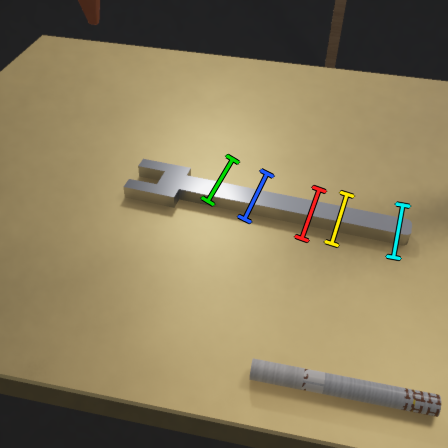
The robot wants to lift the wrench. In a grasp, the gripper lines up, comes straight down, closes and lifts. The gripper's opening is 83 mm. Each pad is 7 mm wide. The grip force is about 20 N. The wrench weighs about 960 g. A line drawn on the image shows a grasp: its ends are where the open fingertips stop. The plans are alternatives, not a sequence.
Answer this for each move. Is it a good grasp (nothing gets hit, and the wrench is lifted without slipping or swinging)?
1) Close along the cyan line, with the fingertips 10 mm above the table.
No
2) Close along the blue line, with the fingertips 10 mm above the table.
Yes
